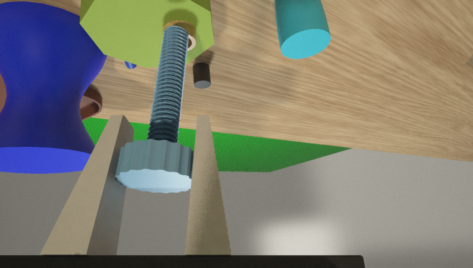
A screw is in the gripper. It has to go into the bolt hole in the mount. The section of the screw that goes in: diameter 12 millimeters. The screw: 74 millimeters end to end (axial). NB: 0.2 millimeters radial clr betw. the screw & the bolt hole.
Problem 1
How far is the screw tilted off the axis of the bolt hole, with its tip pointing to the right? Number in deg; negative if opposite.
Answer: 8
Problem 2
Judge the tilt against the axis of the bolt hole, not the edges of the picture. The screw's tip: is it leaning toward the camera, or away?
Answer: away
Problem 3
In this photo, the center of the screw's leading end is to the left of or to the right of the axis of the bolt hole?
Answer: left
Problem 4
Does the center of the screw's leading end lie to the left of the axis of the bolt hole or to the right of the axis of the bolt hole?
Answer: left
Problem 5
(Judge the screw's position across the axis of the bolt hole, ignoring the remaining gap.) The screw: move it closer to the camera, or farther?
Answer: Farther
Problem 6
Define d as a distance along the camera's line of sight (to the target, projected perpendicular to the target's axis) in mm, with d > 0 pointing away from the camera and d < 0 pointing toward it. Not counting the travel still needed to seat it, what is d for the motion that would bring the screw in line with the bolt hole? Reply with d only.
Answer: 12
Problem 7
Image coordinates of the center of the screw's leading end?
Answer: (176, 34)
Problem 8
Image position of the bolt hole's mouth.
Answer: (180, 43)
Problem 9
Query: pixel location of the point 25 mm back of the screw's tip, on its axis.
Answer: (171, 75)
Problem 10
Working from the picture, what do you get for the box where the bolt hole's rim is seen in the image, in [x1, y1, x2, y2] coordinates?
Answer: [167, 35, 191, 49]
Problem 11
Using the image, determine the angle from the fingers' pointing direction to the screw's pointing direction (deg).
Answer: 0
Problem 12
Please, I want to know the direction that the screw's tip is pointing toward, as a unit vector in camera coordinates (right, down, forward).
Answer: [0.00, -0.89, 0.45]
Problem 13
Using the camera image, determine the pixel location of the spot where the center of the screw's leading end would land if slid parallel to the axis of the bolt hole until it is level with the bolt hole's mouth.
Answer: (176, 28)
